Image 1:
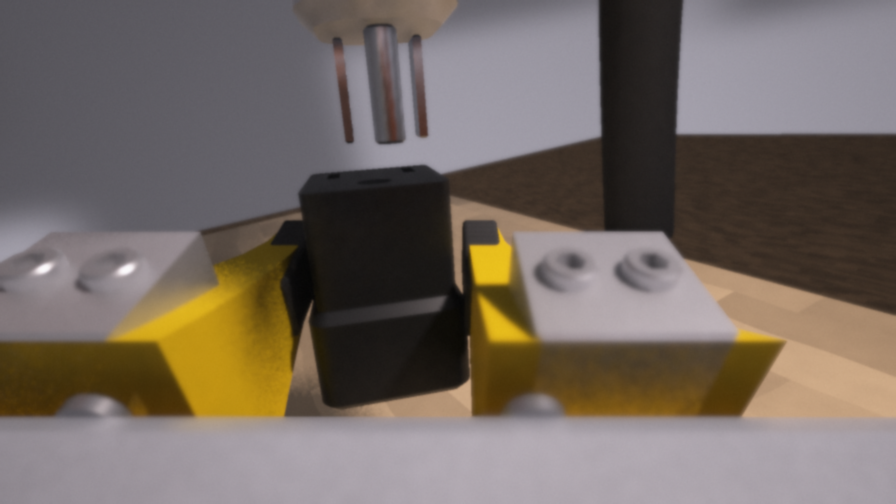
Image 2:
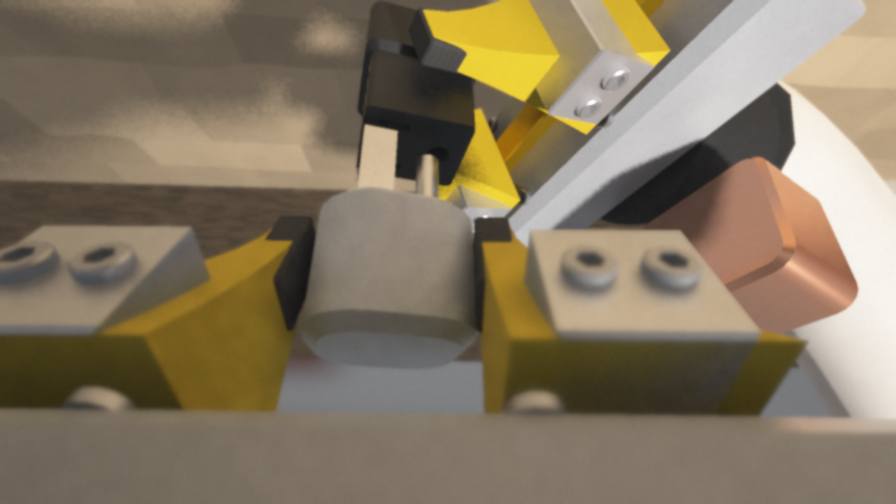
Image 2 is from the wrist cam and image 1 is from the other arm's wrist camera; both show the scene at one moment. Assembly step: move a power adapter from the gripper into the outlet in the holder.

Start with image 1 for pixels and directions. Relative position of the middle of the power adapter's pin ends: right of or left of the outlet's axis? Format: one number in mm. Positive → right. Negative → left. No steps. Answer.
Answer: 3.2
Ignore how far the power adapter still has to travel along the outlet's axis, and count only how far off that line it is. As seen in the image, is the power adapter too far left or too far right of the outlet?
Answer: Too far right
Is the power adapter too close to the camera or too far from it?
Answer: Too far
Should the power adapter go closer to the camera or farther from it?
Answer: Closer
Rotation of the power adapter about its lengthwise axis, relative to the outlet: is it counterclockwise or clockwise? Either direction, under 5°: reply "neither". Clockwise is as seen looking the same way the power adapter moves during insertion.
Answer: neither
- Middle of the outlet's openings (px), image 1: [372, 176]
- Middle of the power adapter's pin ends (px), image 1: [388, 141]
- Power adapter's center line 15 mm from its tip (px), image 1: [378, 43]
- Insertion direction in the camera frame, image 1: [0.06, 0.95, 0.30]
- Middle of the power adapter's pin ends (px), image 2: [400, 155]
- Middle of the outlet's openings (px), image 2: [412, 150]
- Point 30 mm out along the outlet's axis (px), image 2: [408, 268]
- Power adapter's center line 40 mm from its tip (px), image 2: [389, 338]
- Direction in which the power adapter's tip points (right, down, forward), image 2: [-0.01, -0.87, 0.49]
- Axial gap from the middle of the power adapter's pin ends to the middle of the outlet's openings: 5.2 mm
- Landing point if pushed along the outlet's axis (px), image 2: [401, 137]
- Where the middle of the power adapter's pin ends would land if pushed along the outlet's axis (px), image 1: [391, 172]
